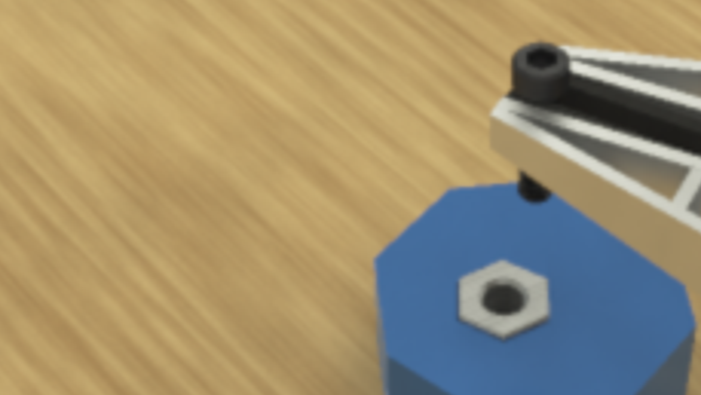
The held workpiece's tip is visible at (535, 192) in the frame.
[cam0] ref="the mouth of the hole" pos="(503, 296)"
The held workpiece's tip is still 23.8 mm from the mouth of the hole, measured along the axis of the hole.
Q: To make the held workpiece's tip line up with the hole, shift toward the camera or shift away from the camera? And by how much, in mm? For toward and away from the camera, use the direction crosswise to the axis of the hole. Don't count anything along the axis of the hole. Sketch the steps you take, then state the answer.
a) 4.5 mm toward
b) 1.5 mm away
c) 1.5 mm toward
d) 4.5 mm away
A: Lower end at (535, 192), hole at (503, 296)
Gap along the axis ≈ 23.8 mm
Pushed straight in, it lands at (529, 305)
Its miss has a component of 7.5 px toward the camera
Scale that way ≈ 5.15 px/mm
Offset = 7.5 / 5.15 = 1.5 mm
So: b

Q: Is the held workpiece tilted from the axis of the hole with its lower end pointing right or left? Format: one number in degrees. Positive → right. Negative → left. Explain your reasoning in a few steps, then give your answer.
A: Lower end at (535, 192)
20 mm back along its center line: (540, 82)
If it were straight, that would be at (540, 84)
The difference has a component of 0.5 px left
At about 7.7 px/mm, that's 0.5 / 7.7 = 0.1 mm
Its upper end leans asin(0.1 / 20) = 0° that way
So: 0

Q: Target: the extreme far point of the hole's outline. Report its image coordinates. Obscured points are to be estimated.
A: (504, 281)

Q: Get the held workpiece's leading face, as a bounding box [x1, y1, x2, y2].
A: [518, 179, 552, 204]

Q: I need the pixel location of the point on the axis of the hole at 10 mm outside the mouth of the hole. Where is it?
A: (505, 250)

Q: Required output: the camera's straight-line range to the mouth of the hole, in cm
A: 26.8 cm

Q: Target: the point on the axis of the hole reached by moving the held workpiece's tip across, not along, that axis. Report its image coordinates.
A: (507, 183)
